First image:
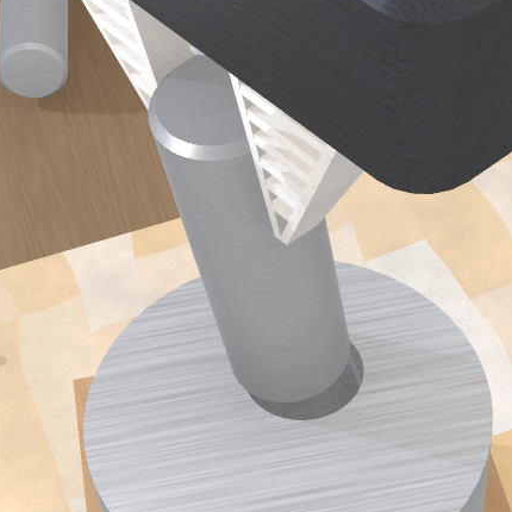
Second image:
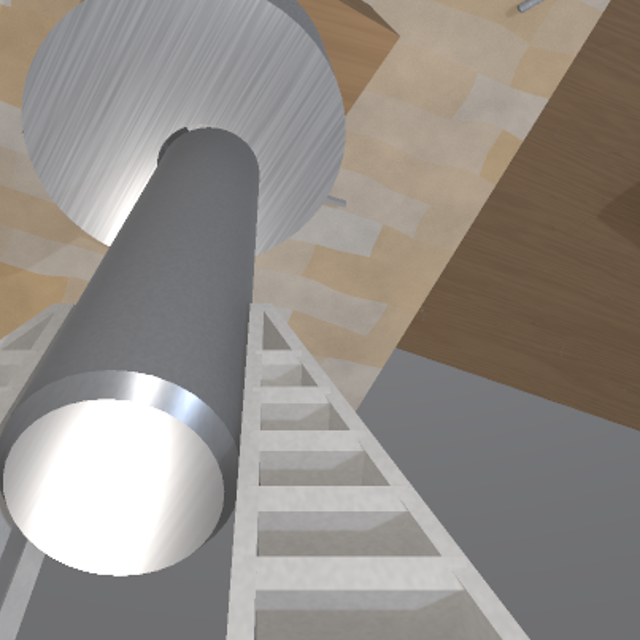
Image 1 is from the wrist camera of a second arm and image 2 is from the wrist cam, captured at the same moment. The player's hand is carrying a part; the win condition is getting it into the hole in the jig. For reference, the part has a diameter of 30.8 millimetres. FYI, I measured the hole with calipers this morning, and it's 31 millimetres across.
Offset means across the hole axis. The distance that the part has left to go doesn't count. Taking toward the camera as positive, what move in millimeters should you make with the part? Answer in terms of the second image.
-2.2 mm

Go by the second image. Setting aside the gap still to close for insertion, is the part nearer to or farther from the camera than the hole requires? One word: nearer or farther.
nearer

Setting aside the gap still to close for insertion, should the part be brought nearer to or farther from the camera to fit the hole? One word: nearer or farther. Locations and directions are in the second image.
farther

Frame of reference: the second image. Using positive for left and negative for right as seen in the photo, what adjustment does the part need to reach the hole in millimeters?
+2.3 mm

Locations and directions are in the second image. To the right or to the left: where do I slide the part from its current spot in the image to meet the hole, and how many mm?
To the left, 2.3 mm

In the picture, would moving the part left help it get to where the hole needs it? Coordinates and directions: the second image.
Yes

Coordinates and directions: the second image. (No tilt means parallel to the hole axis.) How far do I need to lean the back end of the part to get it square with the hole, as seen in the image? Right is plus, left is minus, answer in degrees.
2°

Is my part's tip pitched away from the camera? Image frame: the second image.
Yes.

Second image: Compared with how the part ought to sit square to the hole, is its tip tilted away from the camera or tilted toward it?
Away from the camera
